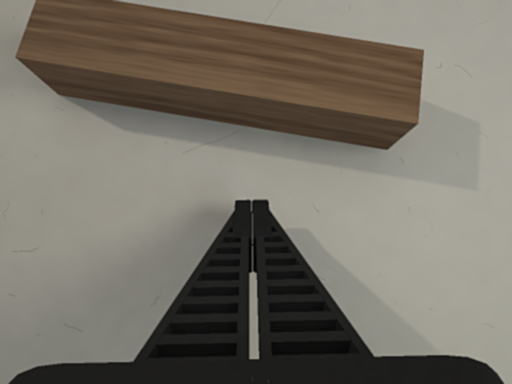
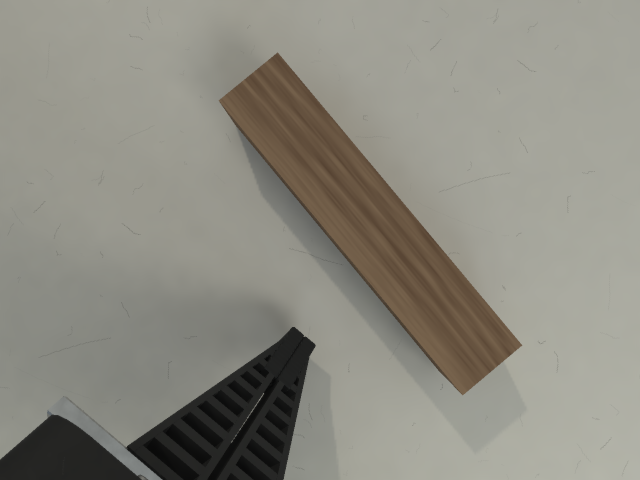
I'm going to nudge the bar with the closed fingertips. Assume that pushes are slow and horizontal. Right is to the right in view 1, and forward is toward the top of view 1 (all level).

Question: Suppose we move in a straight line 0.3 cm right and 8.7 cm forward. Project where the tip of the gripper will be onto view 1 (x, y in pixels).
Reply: (257, 39)

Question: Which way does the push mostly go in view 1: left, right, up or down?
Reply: up

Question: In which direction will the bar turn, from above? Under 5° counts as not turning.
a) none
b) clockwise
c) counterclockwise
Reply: c
